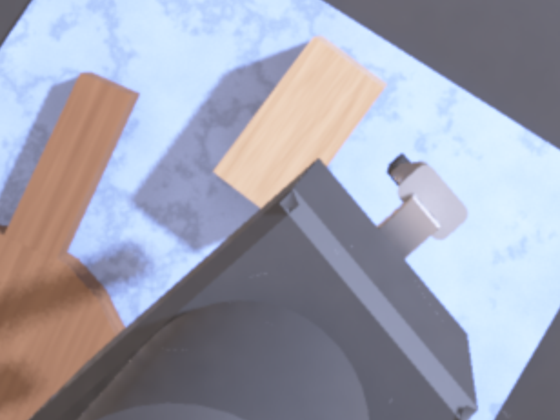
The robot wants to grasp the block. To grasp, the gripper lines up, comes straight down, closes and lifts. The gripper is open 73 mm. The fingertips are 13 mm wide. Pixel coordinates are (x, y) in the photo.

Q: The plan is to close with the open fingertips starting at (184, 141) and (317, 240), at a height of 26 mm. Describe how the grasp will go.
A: It's held firmly, and lifts cleanly.
